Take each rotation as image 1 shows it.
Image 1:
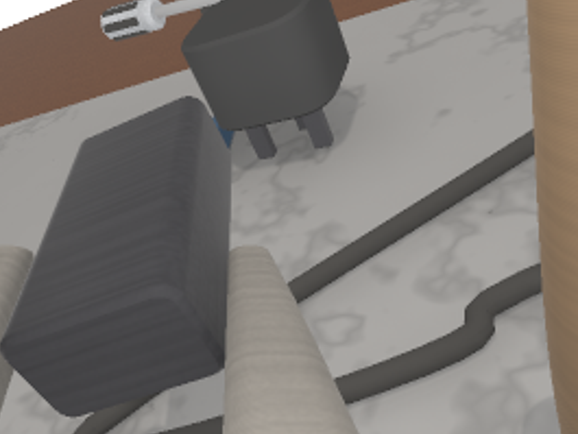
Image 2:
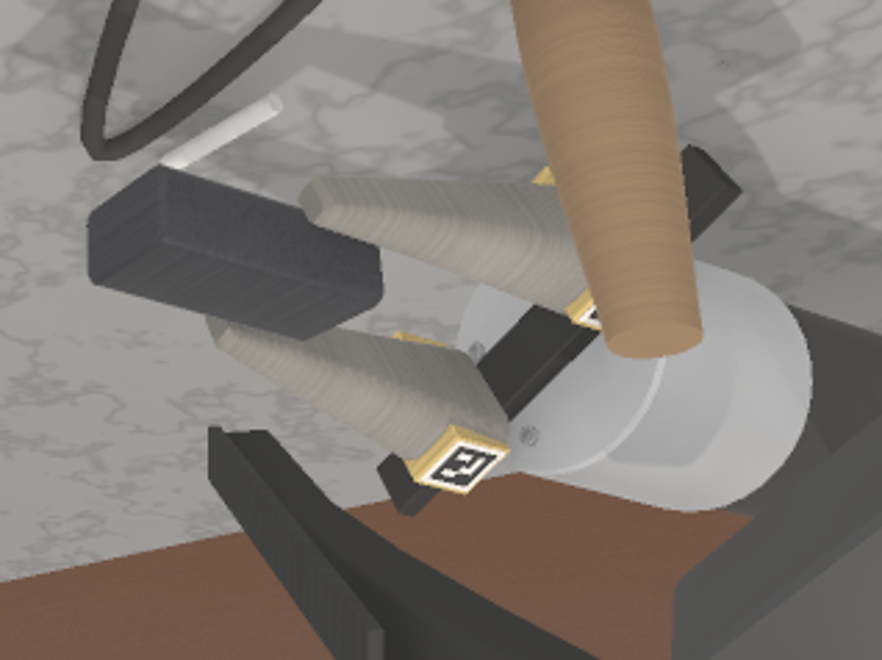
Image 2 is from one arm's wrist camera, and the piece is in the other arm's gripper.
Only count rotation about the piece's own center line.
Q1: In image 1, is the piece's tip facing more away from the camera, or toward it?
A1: away
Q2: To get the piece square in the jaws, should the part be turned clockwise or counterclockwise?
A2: clockwise
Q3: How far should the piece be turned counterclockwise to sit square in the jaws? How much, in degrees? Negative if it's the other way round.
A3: -24
